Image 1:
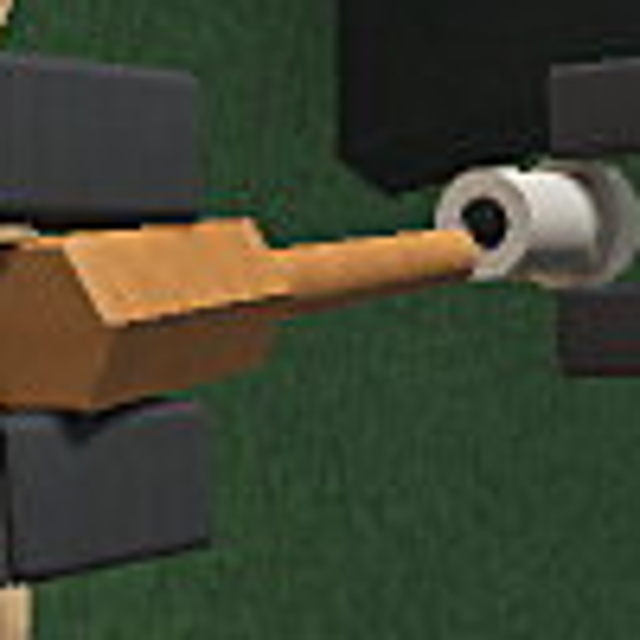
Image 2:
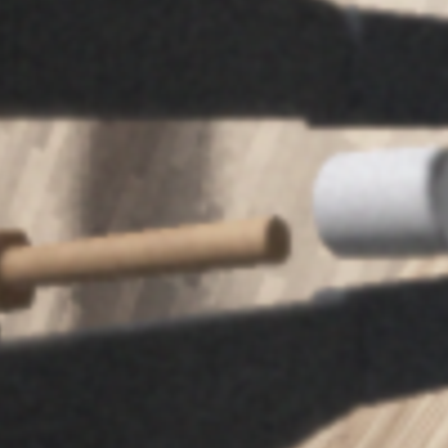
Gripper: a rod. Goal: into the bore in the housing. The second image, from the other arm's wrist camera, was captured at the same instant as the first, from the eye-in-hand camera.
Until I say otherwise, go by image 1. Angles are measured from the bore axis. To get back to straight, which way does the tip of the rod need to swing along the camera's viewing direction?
Toward the camera

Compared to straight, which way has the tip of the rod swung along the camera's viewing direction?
Away from the camera

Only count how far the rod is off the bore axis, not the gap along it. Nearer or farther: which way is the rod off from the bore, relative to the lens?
Nearer

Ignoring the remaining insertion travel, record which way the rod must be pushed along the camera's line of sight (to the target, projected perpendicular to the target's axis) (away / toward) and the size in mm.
Away, 1.5 mm

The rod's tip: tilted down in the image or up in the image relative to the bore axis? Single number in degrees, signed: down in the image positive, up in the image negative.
-2

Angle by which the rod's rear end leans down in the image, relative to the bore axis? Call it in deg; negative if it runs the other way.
2
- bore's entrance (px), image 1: [482, 224]
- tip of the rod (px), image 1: [452, 256]
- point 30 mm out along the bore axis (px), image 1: [298, 225]
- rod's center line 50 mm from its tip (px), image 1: [157, 305]
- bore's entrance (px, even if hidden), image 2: [347, 207]
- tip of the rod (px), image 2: [277, 240]
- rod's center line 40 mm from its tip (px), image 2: [22, 269]
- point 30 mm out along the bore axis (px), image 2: [154, 219]
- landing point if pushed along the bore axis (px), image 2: [339, 238]
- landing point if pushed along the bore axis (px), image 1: [497, 254]

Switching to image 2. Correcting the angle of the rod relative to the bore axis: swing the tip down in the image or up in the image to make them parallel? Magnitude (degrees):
down, 3°

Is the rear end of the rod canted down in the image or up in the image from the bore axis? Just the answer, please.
down

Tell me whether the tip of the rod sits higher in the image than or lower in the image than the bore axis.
lower
